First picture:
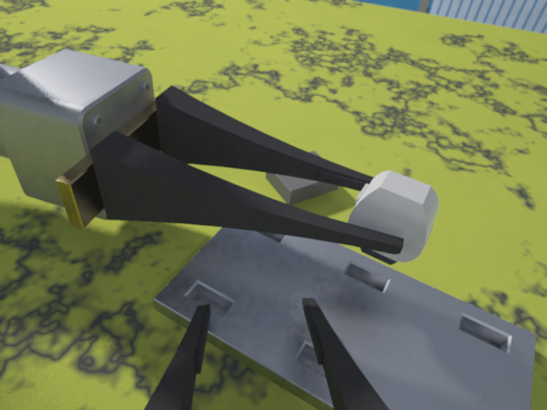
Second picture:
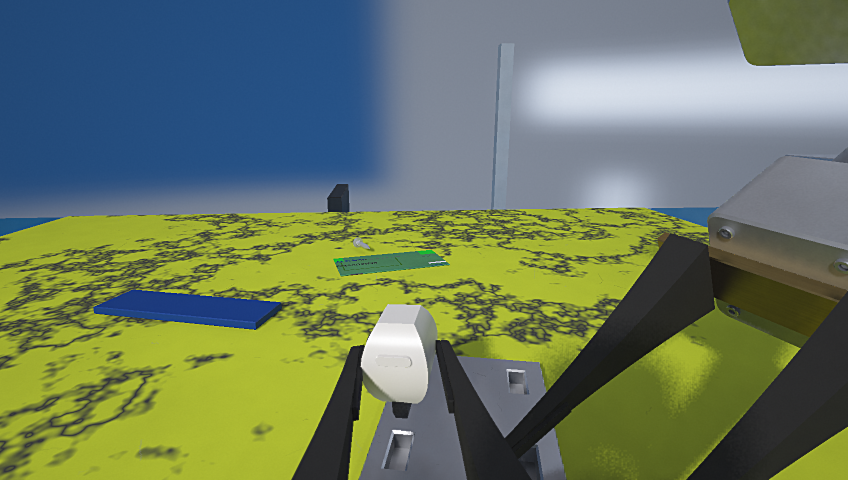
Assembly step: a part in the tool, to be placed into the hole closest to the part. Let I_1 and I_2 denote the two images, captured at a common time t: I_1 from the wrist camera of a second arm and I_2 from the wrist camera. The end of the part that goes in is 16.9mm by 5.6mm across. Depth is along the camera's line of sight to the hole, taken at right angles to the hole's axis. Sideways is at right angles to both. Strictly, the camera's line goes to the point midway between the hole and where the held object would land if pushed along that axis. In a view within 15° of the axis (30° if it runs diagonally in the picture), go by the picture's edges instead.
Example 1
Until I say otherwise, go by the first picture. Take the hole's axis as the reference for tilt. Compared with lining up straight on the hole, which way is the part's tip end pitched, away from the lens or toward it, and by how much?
Toward the lens, 2°
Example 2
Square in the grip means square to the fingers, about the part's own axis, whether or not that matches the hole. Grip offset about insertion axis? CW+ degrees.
+13°
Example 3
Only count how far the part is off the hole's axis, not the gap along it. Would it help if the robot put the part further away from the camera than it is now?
Yes
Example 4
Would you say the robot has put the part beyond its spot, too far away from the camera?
No
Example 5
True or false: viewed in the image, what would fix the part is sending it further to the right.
False
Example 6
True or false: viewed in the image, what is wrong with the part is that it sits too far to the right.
True
